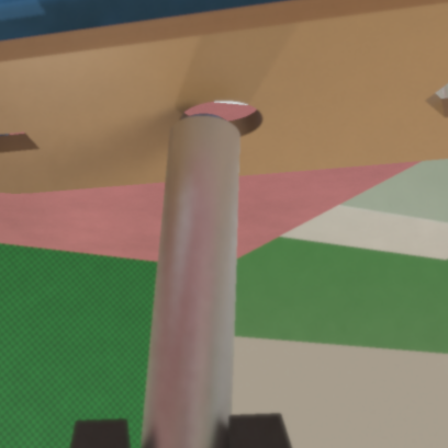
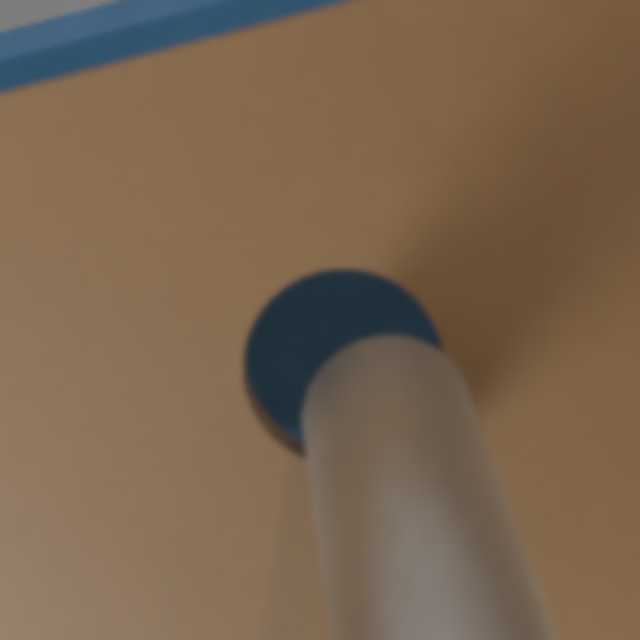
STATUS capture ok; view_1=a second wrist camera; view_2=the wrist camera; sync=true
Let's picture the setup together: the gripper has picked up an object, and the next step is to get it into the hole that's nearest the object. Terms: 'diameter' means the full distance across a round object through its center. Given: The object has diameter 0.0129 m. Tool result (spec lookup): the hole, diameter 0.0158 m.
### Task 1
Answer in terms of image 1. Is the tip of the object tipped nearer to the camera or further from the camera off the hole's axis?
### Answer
Further

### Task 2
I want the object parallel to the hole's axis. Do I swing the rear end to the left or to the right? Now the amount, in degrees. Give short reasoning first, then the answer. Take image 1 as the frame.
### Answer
Tip at (205, 127)
50 mm back along its center line: (187, 408)
If it were straight, that would be at (211, 414)
The difference has a component of 22.3 px to the left
At about 6.61 px/mm, that's 22.3 / 6.61 = 3.4 mm
Its rear end leans asin(3.4 / 50) = 4° that way, so its tip points to the right
Final answer: Right, 4 degrees

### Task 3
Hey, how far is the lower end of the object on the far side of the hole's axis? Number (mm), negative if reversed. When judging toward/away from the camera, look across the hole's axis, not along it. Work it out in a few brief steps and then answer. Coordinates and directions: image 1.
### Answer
Image 1: tip at (205, 127), hole at (220, 121)
Image 2: tip at (385, 406), hole at (343, 367)
Let g be the gap along the axis, d the offset away from image 1's camera, and s the offset to the right in image 1
s ≈ -3.0 mm
In image 1 it looks 1.0 mm out along the axis: 0.89 g + 0.46 d + 0.01 s = 1.0
In image 2 it looks 2.9 mm out along the axis: 0.26 g - 0.96 d + 0.14 s = 2.9
Solving: g = 2.6 mm, d = -2.8 mm
Final answer: -2.8
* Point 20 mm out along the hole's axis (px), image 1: (224, 221)
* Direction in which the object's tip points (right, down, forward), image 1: [0.09, -0.87, 0.49]
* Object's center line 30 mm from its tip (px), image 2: (430, 592)
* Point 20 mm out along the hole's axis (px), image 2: (341, 444)
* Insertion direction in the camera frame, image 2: [-0.03, -0.09, 1.00]
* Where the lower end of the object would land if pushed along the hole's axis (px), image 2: (384, 397)
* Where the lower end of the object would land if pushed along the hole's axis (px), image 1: (204, 115)

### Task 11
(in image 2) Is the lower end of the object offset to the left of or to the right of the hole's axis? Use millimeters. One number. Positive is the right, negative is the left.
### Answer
3.2

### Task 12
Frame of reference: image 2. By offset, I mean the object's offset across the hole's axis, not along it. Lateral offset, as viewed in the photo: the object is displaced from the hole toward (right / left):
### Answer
Right
